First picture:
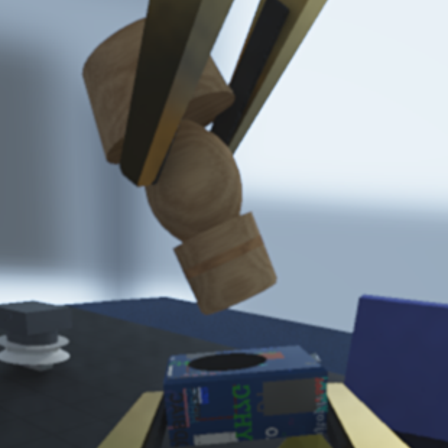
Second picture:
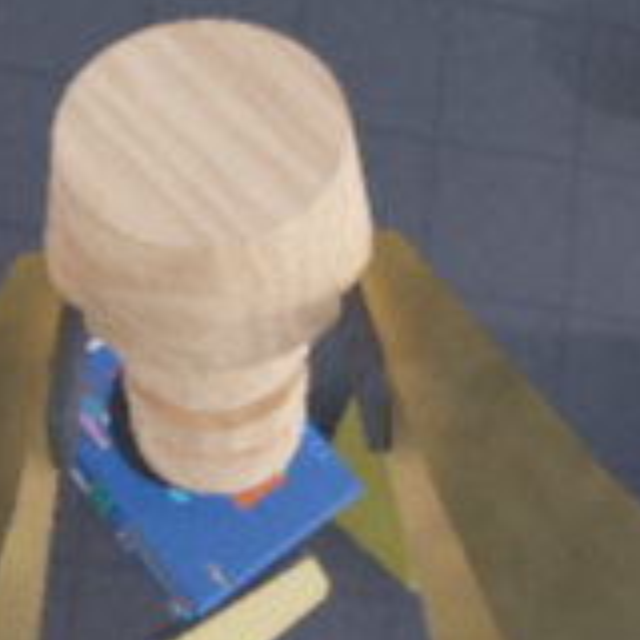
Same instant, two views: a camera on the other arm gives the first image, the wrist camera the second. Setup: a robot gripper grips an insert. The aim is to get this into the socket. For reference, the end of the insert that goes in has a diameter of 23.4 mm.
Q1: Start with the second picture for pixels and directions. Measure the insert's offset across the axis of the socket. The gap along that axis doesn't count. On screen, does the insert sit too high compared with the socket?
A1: No
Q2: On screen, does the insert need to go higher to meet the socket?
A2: Yes
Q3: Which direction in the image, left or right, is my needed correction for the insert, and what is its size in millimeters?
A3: Left, 2.2 mm
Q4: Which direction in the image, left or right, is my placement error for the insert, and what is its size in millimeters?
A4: Right, 2.2 mm
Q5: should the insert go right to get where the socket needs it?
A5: no
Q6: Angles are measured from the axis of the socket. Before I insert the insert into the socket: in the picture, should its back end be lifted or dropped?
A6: Dropped
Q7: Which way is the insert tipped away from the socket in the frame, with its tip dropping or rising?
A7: dropping
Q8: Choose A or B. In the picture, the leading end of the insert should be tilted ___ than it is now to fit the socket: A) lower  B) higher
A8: B
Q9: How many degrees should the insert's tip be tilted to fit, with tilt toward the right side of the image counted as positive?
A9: -11°
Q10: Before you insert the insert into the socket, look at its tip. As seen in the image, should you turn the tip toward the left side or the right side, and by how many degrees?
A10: The left side, 11 degrees
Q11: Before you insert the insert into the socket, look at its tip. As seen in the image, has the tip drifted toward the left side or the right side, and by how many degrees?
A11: The right side, 11 degrees
